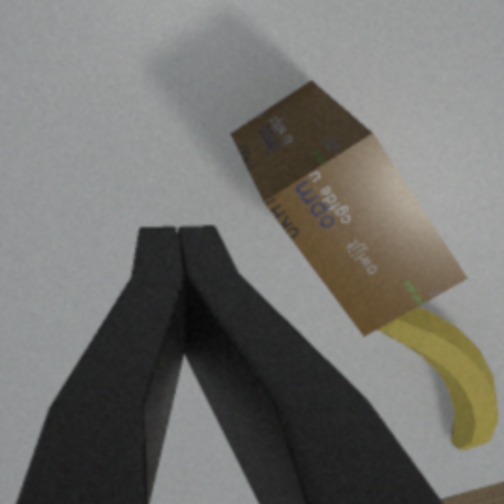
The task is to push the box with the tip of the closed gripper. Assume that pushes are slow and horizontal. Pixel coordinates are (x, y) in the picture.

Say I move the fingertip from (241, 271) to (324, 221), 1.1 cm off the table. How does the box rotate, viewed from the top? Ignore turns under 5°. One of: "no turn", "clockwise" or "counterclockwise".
counterclockwise
